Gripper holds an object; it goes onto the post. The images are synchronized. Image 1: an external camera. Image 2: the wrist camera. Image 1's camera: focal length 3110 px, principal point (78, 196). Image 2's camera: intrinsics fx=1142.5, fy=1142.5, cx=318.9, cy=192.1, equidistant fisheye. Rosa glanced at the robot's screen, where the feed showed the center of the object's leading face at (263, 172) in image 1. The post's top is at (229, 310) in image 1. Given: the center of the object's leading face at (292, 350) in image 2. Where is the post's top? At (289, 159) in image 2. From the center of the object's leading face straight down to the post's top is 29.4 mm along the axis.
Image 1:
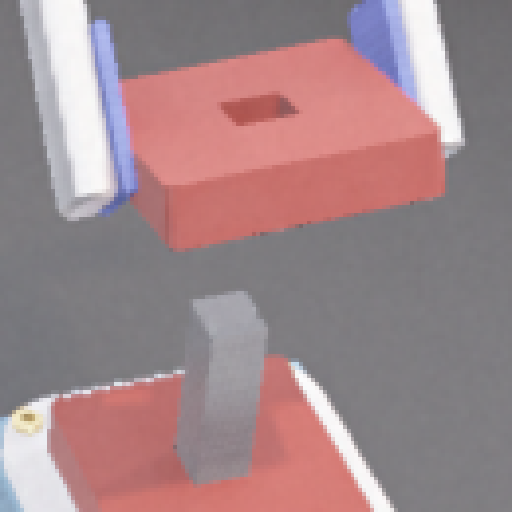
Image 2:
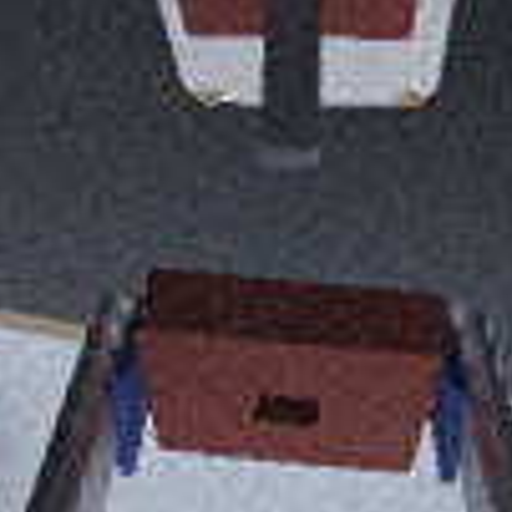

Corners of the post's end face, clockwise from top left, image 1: (198, 299), (243, 291), (260, 321), (215, 329)
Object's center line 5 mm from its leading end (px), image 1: (260, 140)
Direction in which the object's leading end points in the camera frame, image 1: [0.10, 0.91, 0.40]
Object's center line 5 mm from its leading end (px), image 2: (289, 380)
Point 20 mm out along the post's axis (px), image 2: (286, 284)
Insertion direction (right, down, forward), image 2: [0.02, -0.95, 0.33]
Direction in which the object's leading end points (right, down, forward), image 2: [0.08, -0.81, 0.59]
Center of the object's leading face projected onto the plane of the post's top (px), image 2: (297, 167)
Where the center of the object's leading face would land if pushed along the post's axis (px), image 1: (244, 325)
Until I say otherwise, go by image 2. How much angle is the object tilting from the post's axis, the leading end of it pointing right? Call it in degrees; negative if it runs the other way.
4
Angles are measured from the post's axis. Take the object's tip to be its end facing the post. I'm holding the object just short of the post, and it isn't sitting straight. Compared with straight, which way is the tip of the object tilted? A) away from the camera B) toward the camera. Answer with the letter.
A
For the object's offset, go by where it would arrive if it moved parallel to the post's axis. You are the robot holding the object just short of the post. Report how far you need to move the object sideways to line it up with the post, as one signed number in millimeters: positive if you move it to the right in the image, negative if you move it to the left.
-1.2 mm
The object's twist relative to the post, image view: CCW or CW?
CW
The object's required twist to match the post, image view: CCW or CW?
CCW
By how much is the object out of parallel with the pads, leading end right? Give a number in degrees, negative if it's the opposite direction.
4
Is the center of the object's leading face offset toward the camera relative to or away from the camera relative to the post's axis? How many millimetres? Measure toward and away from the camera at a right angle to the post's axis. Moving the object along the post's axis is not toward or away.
3.7 mm away
